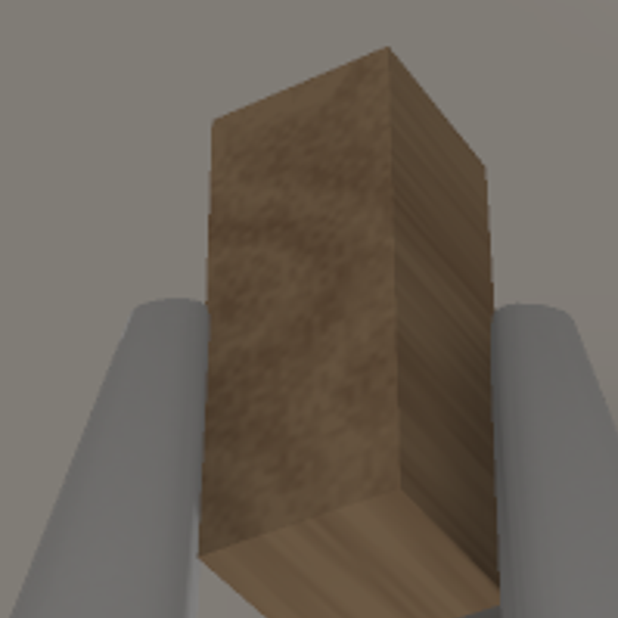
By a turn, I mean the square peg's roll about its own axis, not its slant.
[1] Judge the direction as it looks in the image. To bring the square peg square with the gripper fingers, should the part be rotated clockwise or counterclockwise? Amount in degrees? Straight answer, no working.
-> Clockwise, 31.2°

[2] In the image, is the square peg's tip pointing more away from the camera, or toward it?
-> Away

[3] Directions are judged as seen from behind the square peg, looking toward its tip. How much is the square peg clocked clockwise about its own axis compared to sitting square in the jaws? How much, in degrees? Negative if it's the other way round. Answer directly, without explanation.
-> -31.2

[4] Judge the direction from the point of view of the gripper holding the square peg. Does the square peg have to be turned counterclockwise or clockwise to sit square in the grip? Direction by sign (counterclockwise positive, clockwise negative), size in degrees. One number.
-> -31.2
